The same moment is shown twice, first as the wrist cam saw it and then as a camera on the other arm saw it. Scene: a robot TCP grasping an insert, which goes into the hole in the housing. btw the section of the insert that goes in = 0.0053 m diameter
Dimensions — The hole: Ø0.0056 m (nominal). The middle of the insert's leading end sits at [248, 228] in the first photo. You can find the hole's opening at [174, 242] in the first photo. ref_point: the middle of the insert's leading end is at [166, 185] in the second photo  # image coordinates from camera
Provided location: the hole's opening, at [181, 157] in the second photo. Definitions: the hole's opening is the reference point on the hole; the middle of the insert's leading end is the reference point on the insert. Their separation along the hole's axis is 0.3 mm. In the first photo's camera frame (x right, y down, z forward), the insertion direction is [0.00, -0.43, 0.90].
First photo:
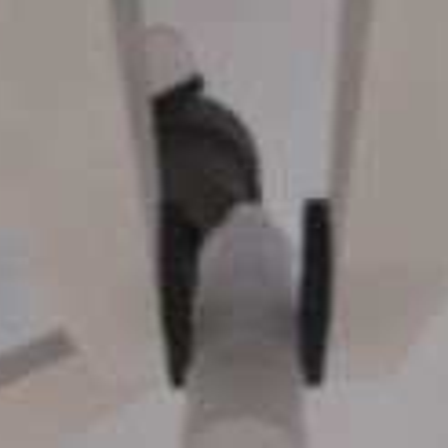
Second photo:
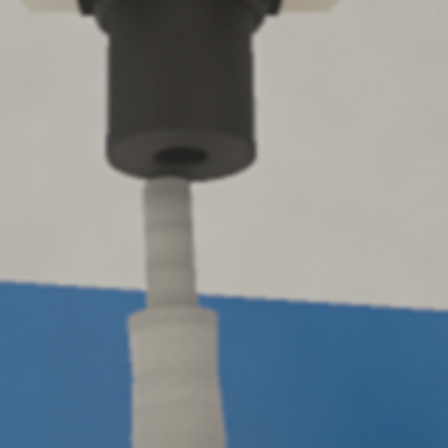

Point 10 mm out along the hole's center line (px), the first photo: [171, 271]
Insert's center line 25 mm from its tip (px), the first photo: [247, 295]
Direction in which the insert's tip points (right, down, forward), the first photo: [0.01, -0.39, 0.92]
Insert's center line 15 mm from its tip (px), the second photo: [173, 322]
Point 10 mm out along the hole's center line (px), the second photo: [181, 251]
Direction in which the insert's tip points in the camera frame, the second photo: [-0.05, -0.92, 0.40]
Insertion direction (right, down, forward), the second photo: [-0.01, -0.91, 0.41]
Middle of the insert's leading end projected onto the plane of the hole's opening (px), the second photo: [166, 183]
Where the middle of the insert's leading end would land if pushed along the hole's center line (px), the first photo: [248, 227]
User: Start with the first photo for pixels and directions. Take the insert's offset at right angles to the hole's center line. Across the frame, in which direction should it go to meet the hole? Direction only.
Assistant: left
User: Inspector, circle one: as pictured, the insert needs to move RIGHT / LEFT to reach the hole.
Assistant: Left
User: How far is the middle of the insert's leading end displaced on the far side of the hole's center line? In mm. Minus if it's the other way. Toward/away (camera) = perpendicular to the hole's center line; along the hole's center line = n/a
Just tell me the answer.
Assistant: -2.0
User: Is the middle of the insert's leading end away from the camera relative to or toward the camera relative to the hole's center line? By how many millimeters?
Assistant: 2.0 mm toward
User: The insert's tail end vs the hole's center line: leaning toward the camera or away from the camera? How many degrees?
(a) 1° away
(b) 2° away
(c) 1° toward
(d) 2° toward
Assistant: d
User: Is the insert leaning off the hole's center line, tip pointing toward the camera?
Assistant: No
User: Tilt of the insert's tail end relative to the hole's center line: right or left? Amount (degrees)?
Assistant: 1° left
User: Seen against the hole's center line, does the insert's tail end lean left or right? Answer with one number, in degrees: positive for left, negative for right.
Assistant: 1
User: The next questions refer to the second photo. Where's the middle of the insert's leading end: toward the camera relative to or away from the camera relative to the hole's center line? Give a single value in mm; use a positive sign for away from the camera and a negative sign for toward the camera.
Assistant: 7.7
